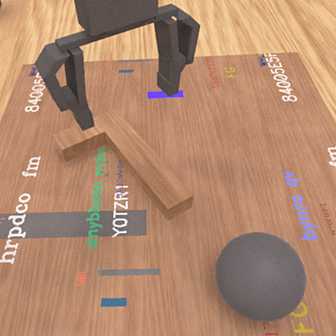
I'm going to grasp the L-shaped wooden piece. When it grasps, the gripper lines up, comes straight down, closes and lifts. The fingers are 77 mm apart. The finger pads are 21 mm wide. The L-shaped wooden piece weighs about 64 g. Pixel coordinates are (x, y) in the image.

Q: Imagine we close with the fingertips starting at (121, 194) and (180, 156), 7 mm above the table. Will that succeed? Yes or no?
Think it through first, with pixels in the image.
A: Way in: clear.
The fingers overlap it by 12 mm from their tips.
Width at the pads: 29 mm
Once gripped, the pads press on it head-on.
Weight: about 64 g
Center of mass: (123, 153), 41 mm horizontally from the middle of where it's gripped
The pads can hold that.
Answer: Yes
